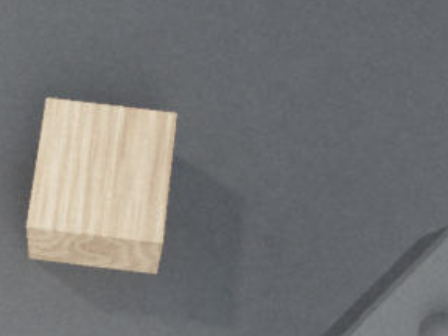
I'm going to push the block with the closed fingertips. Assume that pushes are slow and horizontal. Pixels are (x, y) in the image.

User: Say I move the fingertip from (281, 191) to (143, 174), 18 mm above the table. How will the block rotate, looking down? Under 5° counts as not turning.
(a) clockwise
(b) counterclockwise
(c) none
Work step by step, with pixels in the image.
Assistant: In the image, it goes mostly left.
The center of mass is at (102, 186).
The push's line passes above the center of mass.
Pushing left, above the center of mass, turns it counterclockwise.
Answer: b
